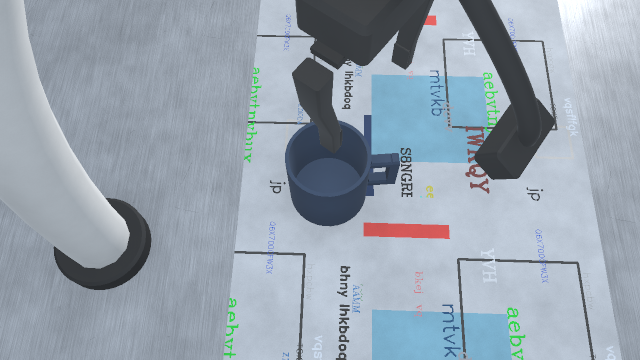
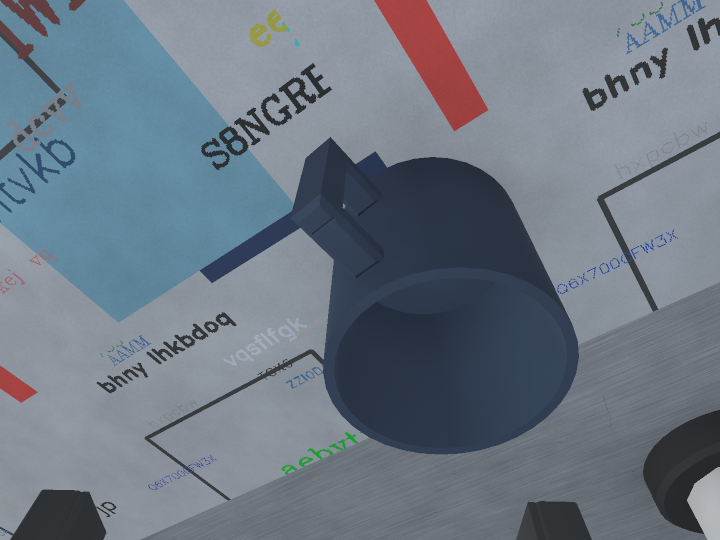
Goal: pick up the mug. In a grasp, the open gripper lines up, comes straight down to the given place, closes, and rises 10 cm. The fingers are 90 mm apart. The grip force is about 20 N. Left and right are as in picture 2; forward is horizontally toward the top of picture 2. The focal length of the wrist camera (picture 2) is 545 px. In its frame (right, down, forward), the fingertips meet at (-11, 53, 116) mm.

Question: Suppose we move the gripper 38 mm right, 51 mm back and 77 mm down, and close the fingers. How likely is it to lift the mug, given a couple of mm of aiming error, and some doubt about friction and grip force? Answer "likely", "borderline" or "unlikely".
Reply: unlikely

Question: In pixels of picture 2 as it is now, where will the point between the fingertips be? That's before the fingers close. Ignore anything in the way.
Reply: (434, 409)

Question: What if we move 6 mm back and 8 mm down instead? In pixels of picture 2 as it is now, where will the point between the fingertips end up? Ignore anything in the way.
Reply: (314, 499)

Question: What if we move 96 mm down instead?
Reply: (334, 268)
